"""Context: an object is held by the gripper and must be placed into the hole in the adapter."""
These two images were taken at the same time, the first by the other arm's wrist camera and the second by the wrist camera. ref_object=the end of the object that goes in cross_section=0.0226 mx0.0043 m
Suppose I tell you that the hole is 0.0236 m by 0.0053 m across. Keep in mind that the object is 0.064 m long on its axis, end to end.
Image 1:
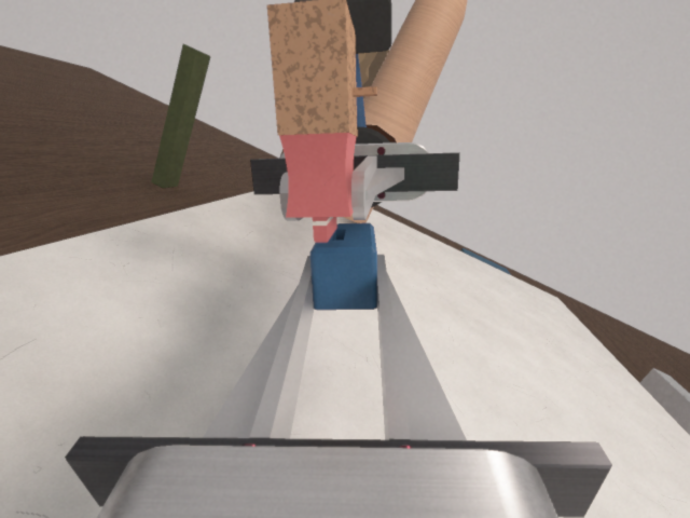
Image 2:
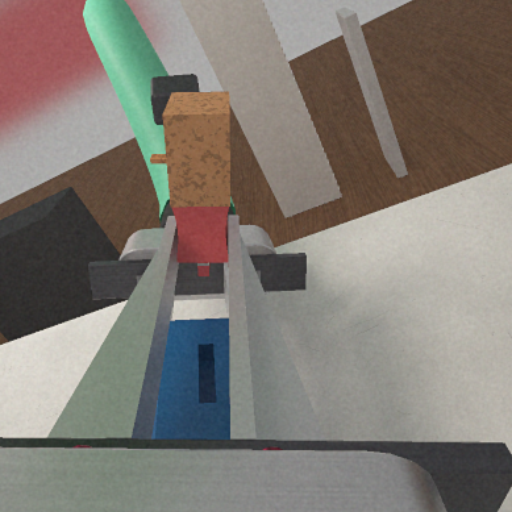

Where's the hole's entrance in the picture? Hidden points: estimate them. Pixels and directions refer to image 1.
(339, 234)
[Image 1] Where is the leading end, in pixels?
(326, 234)
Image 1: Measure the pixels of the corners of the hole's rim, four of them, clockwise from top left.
(335, 229), (346, 229), (343, 240), (331, 240)
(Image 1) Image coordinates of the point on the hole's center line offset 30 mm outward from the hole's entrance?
(336, 169)
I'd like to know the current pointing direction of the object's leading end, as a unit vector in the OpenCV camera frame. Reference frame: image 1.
[0.03, 0.96, 0.28]
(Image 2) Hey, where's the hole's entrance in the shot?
(206, 371)
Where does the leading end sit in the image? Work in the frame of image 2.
(205, 260)
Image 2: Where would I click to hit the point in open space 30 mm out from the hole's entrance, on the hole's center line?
(203, 300)
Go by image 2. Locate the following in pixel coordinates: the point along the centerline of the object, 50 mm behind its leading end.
(200, 142)
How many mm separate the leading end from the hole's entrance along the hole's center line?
11 mm
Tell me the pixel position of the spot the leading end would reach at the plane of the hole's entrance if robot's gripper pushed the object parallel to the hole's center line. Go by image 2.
(205, 280)
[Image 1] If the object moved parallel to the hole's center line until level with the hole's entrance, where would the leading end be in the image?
(327, 264)
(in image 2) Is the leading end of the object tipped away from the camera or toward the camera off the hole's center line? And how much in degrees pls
0°
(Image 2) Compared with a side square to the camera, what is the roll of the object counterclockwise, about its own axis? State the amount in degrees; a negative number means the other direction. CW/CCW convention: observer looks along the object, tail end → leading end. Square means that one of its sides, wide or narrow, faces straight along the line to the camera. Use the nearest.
-4
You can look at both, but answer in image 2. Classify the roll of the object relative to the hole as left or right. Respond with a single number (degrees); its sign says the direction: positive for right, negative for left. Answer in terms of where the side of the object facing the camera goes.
-4
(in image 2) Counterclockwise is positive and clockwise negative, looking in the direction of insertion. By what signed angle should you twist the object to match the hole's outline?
+4°
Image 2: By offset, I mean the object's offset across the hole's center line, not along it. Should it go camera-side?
Yes.
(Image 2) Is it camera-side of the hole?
No.
